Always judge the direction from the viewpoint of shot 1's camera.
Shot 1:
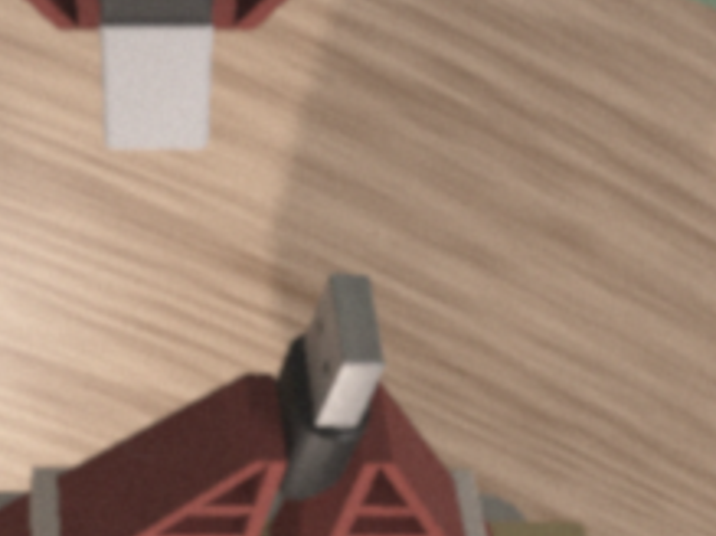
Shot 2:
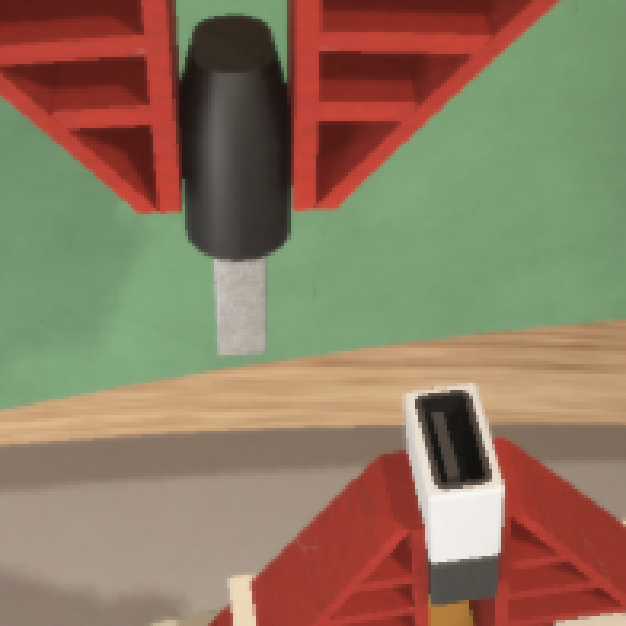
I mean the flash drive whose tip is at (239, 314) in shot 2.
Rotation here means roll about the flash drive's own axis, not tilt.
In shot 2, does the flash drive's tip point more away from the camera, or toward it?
away
